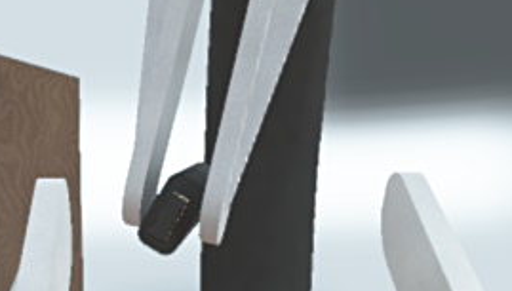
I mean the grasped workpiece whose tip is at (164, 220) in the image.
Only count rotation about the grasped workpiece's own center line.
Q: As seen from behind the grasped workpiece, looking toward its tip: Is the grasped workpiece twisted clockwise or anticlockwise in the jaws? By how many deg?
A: 20° anticlockwise
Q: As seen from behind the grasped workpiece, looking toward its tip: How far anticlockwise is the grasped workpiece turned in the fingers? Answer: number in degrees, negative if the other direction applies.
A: +20
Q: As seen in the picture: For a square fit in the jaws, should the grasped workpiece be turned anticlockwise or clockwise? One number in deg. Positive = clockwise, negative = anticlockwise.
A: -20
